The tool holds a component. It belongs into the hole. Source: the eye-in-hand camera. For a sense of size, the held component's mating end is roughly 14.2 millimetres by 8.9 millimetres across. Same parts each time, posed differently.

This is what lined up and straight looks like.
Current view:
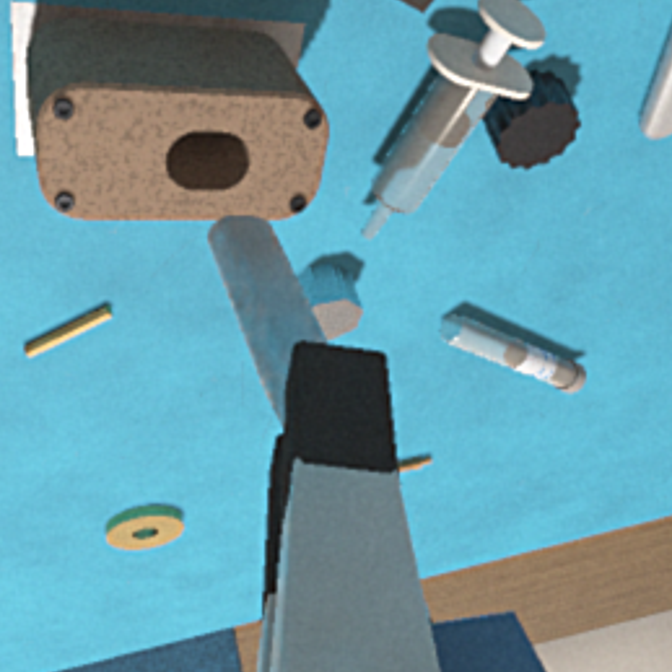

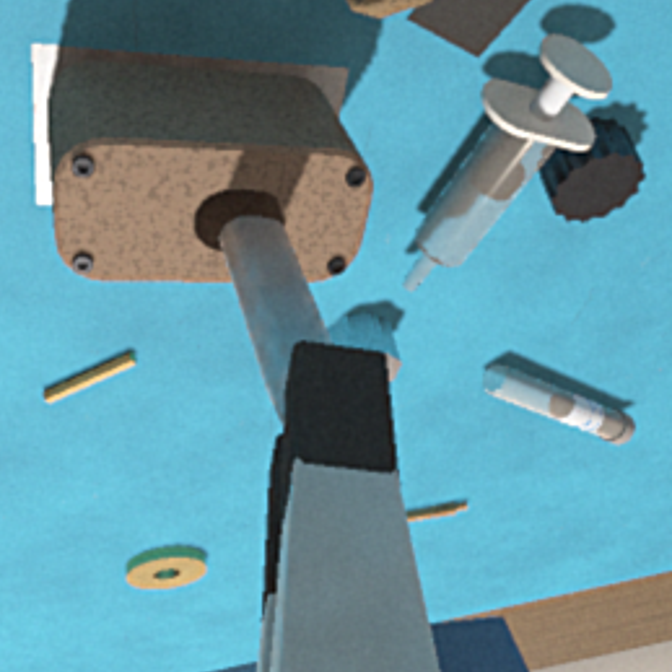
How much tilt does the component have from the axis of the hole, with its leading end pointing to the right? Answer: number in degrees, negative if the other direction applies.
0.2
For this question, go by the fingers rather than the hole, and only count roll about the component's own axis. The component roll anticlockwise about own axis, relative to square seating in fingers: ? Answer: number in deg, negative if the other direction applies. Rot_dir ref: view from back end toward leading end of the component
0.0
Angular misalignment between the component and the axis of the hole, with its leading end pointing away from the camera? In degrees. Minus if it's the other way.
0.5
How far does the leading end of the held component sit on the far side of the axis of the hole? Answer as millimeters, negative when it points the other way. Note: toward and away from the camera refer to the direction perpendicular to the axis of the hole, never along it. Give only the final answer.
1.0
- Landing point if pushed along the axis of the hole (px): [248, 223]

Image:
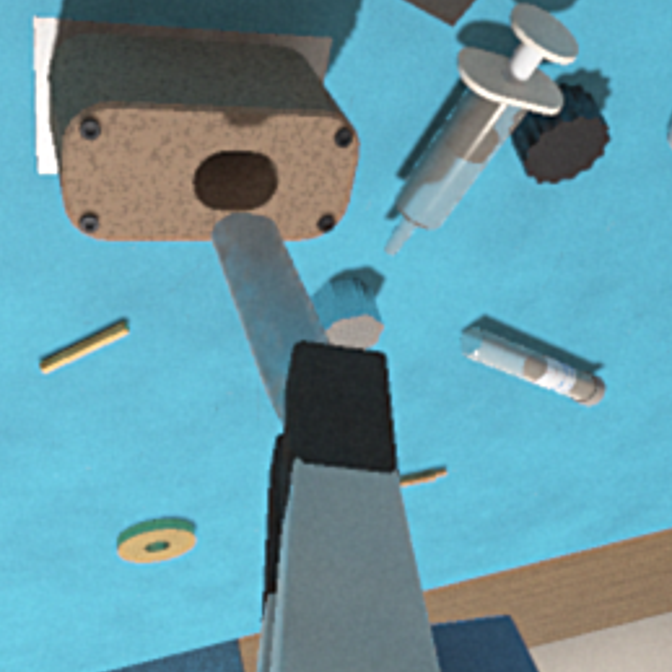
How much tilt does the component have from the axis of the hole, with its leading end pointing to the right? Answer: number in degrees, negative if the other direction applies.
0.9
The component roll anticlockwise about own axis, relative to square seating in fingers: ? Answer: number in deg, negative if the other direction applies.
0.0
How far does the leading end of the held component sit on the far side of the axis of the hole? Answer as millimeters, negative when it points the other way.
-1.9
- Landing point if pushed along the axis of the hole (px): [221, 180]

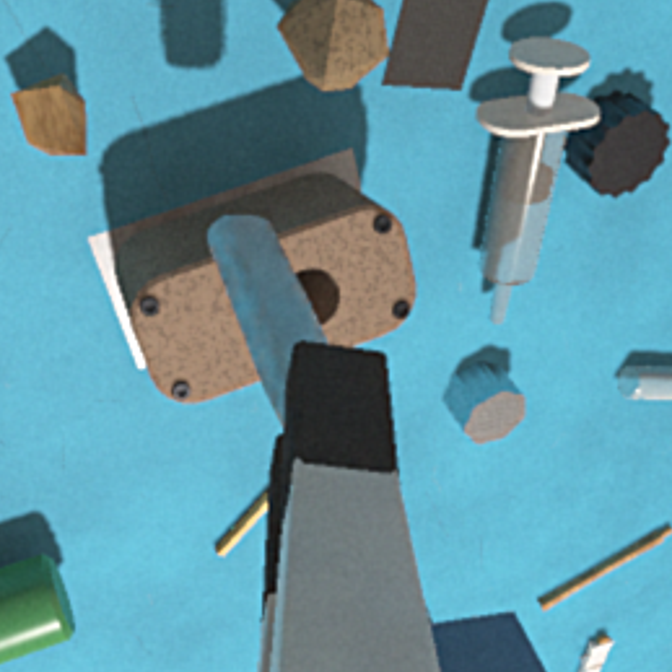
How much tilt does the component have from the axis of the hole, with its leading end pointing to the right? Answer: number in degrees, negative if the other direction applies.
-0.6
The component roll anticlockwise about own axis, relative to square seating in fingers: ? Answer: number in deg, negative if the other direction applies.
0.0
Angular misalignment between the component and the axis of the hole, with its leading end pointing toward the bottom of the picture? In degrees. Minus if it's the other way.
-16.4
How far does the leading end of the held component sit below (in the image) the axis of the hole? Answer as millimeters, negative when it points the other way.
-20.9
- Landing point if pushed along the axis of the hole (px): [229, 217]
